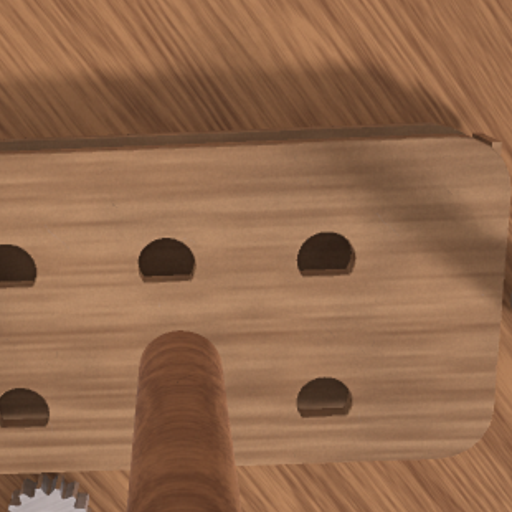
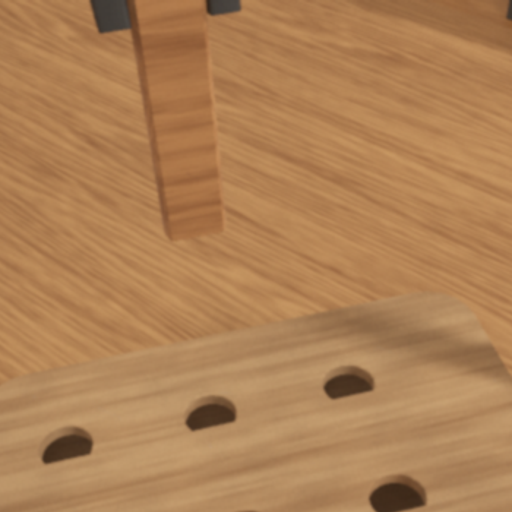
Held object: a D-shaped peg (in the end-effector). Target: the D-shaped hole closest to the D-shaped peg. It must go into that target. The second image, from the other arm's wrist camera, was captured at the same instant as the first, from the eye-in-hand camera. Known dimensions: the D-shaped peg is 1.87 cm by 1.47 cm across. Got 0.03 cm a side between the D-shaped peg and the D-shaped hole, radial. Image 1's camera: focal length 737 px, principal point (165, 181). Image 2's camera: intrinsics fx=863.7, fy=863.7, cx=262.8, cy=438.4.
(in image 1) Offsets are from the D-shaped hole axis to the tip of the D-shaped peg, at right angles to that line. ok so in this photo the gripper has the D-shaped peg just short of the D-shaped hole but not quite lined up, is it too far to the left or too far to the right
too far to the right
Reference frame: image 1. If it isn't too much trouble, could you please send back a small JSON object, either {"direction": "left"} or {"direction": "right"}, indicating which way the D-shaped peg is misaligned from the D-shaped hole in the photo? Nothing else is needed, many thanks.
{"direction": "right"}
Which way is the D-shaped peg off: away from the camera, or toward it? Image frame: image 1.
toward
